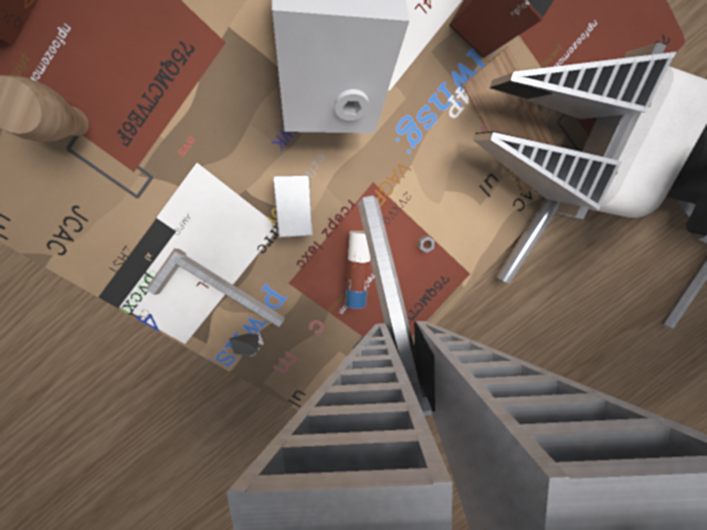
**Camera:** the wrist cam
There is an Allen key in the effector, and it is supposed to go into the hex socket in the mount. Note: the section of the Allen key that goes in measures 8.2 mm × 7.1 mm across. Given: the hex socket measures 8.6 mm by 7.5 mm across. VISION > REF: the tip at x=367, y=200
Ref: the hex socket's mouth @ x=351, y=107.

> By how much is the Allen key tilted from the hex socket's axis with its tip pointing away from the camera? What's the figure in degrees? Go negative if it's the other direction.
0

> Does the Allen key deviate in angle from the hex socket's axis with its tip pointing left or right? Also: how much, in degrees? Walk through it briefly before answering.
Tip at x=367, y=200
50 mm back along its center line: x=397, y=325
If it were straight, that would be at x=381, y=327
The difference has a component of 15.5 px right
At about 2.84 px/mm, that's 15.5 / 2.84 = 5.5 mm
Its back end leans asin(5.5 / 50) = 6° that way, so its tip points left
Final answer: Left, 6°

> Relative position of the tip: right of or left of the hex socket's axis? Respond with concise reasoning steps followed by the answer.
Tip at x=367, y=200, hex socket at x=351, y=107
Gap along the axis ≈ 43.5 mm
Pushed straight in, it lands at x=357, y=110
Its miss has a component of 5.1 px right
Scale that way ≈ 2.31 px/mm
Offset = 5.1 / 2.31 = 2.2 mm
Final answer: Right
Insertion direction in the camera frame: [-0.08, -0.96, 0.26]
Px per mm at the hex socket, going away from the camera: 1.8
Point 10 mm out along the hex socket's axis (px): x=354, y=127
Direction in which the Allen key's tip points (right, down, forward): [-0.19, -0.94, 0.27]
